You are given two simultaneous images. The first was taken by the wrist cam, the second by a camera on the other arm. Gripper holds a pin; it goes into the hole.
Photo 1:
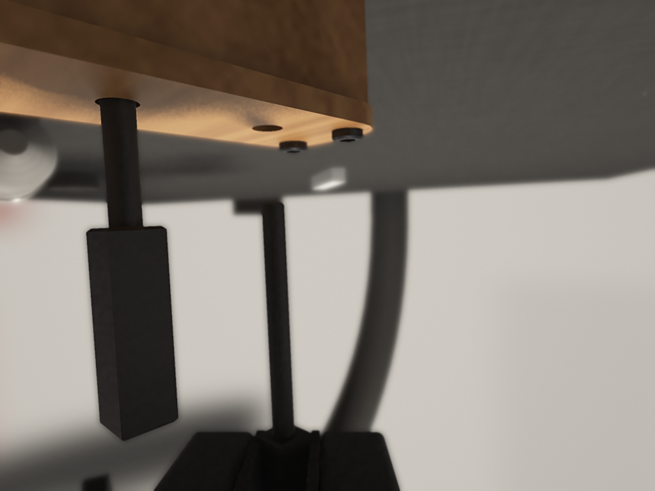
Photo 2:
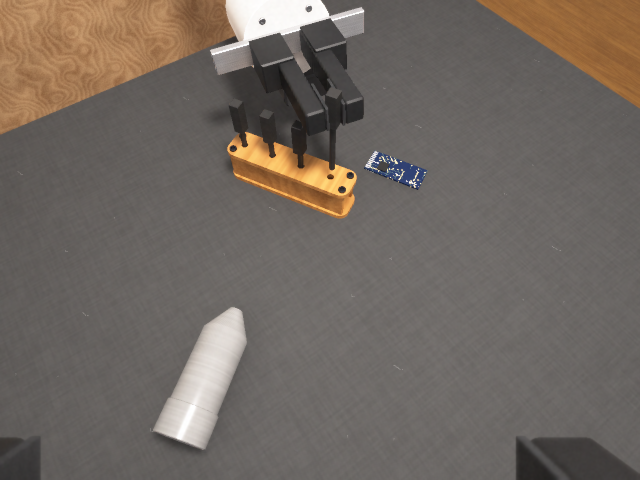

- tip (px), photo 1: (272, 203)
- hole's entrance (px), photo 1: (267, 128)
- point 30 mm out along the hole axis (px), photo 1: (275, 299)
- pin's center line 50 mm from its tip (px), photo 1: (285, 470)
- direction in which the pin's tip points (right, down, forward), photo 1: [-0.04, -1.00, -0.06]
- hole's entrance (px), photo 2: (330, 176)
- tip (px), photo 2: (332, 168)
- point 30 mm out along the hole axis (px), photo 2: (331, 149)
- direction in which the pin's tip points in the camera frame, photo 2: [0.01, 0.51, 0.86]
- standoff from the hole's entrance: 13 mm
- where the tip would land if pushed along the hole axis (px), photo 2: (331, 179)
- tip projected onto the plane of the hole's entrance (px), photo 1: (269, 131)
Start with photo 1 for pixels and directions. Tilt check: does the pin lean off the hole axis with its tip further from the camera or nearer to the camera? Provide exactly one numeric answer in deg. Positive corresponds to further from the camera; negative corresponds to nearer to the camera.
0
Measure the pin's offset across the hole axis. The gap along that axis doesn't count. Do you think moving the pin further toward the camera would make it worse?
No
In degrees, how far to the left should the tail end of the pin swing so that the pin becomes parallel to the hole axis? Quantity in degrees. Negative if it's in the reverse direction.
0
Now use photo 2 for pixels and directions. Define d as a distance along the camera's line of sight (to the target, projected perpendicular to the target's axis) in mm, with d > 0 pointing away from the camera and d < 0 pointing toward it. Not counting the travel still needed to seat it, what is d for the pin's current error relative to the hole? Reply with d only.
-2
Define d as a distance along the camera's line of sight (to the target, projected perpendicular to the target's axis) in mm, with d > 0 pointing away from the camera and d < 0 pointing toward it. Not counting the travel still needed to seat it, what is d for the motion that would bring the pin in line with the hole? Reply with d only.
2
